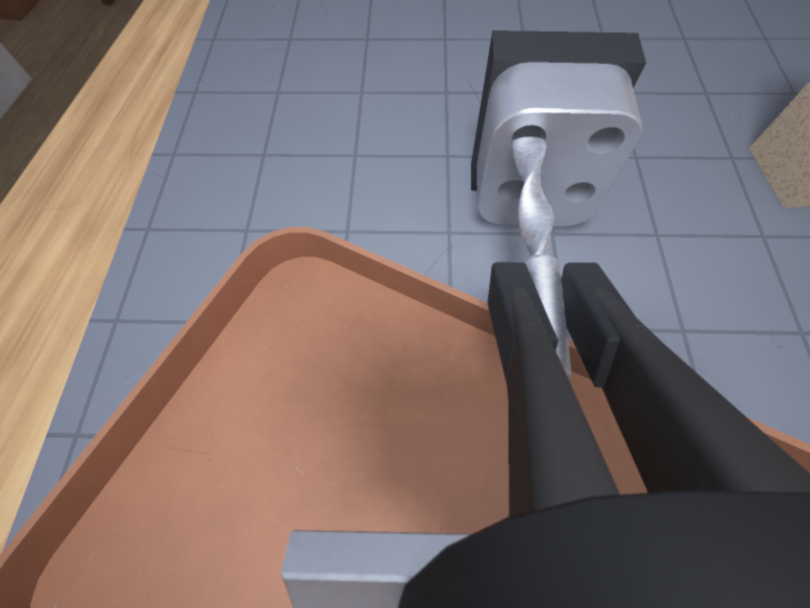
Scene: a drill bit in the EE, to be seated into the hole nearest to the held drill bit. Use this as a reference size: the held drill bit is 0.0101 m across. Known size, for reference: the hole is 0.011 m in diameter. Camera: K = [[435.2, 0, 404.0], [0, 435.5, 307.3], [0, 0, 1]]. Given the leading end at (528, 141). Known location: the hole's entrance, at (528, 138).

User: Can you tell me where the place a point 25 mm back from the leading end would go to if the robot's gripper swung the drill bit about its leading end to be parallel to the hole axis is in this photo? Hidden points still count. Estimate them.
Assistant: (534, 204)

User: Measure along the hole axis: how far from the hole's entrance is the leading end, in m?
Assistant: 0.0017 m

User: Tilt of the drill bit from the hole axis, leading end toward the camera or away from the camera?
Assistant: toward

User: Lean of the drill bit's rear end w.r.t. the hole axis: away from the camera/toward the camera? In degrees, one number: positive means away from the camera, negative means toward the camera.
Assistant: 7

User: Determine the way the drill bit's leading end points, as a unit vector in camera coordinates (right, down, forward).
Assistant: [0.02, -0.94, 0.33]

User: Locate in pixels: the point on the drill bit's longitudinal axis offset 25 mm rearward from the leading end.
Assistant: (535, 210)

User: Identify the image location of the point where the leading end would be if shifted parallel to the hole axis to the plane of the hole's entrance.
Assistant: (528, 137)
